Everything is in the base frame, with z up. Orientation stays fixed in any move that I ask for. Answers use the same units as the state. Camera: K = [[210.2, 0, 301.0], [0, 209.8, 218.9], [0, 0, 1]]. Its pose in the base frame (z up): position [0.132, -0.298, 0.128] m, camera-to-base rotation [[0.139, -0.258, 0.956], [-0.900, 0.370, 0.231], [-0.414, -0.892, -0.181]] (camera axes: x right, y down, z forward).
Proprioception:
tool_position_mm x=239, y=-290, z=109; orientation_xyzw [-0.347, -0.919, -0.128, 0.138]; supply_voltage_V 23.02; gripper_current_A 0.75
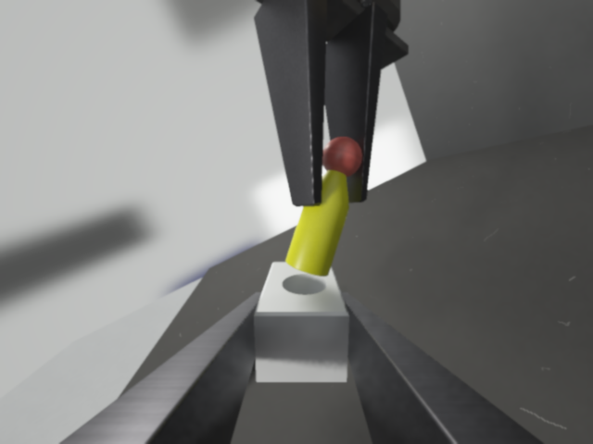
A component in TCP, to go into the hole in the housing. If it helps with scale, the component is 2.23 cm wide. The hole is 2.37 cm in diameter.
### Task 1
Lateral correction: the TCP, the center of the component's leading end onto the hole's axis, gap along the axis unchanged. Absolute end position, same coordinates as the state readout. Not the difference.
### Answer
x=244, y=-288, z=109
